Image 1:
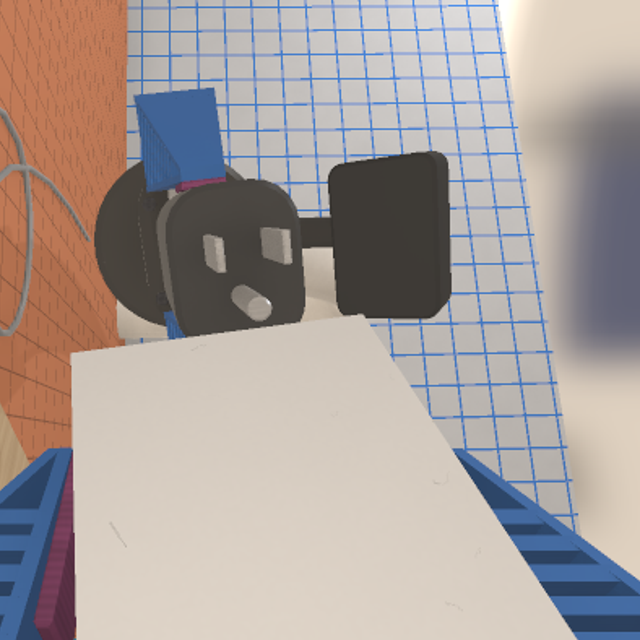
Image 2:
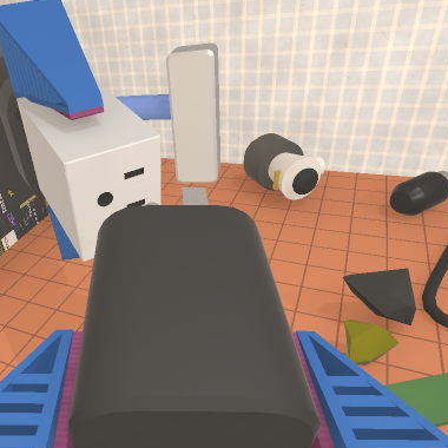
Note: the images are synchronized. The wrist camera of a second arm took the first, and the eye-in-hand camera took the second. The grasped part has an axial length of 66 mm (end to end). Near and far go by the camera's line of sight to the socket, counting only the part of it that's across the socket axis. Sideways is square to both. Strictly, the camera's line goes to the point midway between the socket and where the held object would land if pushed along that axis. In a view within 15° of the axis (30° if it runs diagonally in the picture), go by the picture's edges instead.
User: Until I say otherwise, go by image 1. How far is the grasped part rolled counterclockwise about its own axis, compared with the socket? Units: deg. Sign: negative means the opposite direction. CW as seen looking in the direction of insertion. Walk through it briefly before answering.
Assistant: Across its tip, its midline runs from (252, 235) to (261, 321)
Matched to the socket, that would run from (254, 234) to (260, 321)
So it's rolled about 2° clockwise
Final answer: -2
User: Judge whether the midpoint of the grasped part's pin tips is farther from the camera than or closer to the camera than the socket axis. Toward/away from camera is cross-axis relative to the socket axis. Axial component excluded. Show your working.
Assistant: Image 1: tip at (257, 278), socket at (242, 401)
Image 2: tip at (173, 208), socket at (121, 194)
Let g be the gap along the axis, d the offset away from image 1's camera, and s the offset to the right in image 1
s ≈ 10.1 mm
In image 1 it looks 20.8 mm out along the axis: 0.77 g - 0.64 d + 0.05 s = 20.8
In image 2 it looks 8.6 mm across the axis (right is positive): -0.69 d + 0.73 s = 8.6
Solving: g = 24.9 mm, d = -1.8 mm
Final answer: Closer
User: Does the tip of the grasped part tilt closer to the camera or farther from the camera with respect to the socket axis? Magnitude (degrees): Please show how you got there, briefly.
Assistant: Tip at (257, 278)
50 mm back along its center line: (217, 257)
If it were straight, that would be at (205, 167)
The difference has a component of 76.5 px farther from the camera
At about 3.29 px/mm, that's 76.5 / 3.29 = 23.3 mm
Its back end leans asin(23.3 / 50) = 28° that way, so its tip points closer to the camera
Final answer: 28° closer
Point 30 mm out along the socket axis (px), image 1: (205, 290)
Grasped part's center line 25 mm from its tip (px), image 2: (177, 270)
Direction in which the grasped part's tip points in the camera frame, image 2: [0.02, -0.66, 0.75]
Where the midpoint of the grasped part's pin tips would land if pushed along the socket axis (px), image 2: (133, 166)
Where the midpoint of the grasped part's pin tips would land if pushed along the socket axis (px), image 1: (300, 371)
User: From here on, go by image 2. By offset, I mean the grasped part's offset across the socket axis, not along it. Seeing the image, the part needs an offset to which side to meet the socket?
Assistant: The left
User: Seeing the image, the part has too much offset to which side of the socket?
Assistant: The right
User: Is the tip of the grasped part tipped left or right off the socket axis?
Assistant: Right
